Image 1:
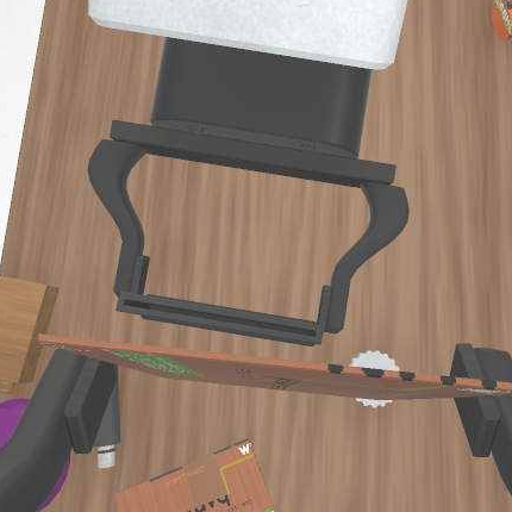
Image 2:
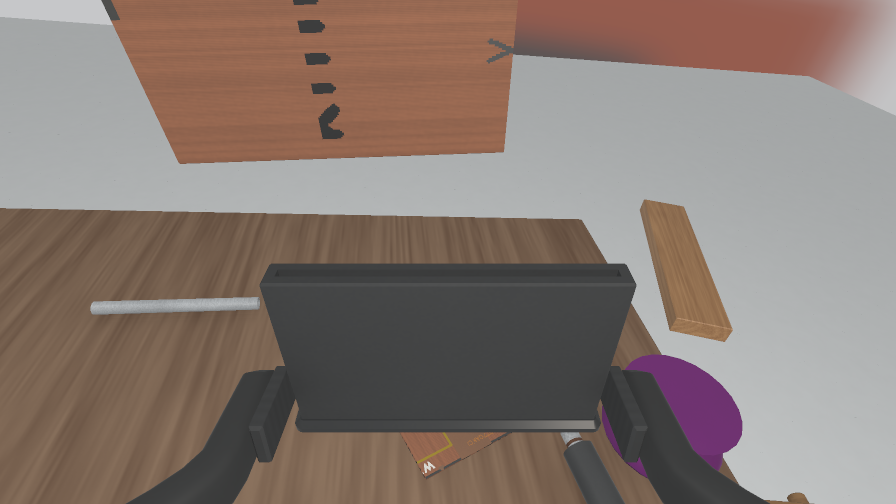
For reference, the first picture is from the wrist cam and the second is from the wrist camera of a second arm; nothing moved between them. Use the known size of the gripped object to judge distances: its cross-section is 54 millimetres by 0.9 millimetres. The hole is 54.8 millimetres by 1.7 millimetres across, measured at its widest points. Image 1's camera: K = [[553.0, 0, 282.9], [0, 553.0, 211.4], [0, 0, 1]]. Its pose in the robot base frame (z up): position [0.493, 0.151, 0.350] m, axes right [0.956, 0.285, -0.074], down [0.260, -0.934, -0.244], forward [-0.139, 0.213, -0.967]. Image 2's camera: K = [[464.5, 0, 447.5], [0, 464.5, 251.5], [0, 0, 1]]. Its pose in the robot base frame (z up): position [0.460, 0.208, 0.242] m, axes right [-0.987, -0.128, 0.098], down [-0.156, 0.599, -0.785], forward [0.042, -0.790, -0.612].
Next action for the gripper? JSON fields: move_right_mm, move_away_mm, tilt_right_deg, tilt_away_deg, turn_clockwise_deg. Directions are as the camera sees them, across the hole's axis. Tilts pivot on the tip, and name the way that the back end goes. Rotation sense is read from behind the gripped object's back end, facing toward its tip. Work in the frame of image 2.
{"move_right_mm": 15.3, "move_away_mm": -17.2, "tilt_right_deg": 1, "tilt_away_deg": 7, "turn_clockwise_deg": 3}
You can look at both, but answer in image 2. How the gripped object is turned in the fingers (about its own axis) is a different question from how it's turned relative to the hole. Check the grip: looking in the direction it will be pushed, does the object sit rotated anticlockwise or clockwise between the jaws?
It sits rotated clockwise between the jaws.
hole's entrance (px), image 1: (219, 317)
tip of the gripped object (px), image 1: (272, 387)
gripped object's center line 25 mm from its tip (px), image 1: (275, 384)
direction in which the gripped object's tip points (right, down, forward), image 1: [-0.04, 0.33, 0.94]
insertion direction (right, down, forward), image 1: [-0.02, 0.21, 0.98]
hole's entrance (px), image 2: (448, 273)
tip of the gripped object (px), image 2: (344, 157)
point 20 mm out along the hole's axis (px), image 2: (448, 157)
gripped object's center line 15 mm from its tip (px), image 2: (327, 68)
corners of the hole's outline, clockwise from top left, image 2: (281, 269), (614, 269), (617, 276), (278, 276)
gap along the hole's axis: 12.9 mm
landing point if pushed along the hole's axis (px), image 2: (353, 221)
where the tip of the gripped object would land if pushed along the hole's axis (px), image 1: (272, 382)
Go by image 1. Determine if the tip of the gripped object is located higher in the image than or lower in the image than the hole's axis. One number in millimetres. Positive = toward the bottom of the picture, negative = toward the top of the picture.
17.6
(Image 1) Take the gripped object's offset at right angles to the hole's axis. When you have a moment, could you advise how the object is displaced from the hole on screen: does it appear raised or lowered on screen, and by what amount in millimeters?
Lowered, 17.6 mm
